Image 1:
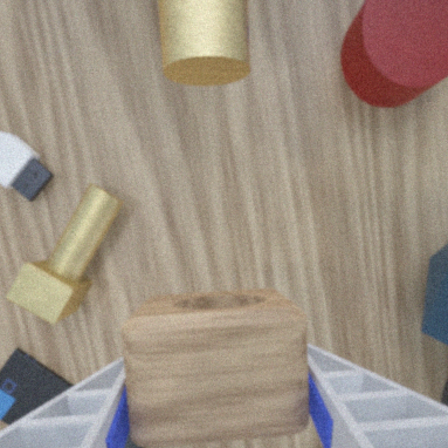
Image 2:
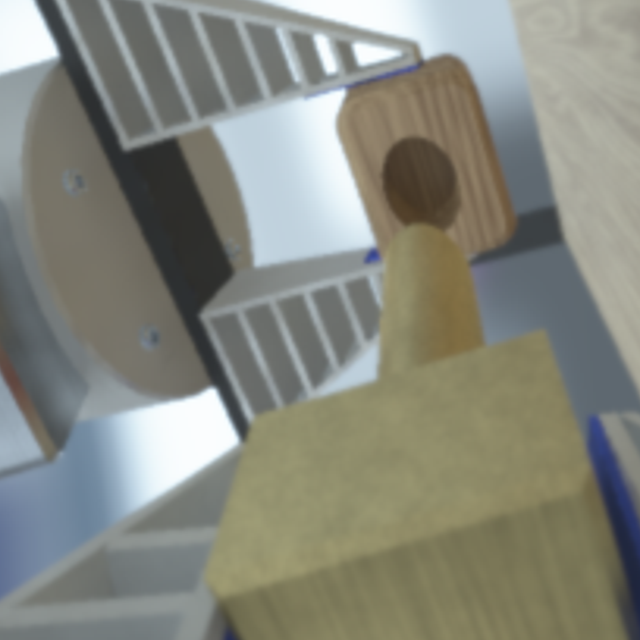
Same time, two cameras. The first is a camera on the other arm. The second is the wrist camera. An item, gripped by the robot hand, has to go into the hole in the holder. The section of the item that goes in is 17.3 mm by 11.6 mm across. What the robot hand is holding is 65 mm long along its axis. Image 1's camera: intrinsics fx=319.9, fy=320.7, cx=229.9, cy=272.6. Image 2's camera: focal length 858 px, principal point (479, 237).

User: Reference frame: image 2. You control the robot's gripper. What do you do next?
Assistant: It's lined up and straight, so slide it straight in.
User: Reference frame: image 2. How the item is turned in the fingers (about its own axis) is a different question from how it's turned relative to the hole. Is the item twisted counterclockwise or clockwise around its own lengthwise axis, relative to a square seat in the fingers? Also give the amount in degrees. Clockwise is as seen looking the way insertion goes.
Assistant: counterclockwise, 14°
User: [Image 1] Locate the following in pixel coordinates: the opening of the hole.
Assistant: (220, 301)
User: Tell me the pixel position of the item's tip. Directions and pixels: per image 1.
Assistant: (207, 72)
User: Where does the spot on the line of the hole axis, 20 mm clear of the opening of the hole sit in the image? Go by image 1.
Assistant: (214, 205)
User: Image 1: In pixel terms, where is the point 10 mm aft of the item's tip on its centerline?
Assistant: (204, 17)
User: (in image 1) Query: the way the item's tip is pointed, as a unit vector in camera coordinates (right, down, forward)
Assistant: [0.05, 0.99, 0.11]
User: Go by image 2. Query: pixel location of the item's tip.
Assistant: (429, 283)
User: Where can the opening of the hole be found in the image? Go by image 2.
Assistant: (421, 187)
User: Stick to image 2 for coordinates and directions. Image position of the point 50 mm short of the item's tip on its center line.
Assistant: (445, 526)
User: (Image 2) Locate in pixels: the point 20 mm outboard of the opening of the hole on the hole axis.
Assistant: (423, 222)
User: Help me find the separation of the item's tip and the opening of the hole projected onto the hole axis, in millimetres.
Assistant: 46.0 mm
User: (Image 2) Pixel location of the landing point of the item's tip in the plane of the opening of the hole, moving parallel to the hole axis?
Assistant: (423, 186)
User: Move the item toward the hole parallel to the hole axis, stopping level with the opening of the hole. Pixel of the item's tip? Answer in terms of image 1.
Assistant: (219, 300)
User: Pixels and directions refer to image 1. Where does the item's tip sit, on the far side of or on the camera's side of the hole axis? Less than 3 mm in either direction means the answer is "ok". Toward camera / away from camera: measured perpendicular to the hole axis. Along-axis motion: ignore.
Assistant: ok
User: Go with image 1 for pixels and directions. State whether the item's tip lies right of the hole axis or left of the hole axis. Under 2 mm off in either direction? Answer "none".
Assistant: none
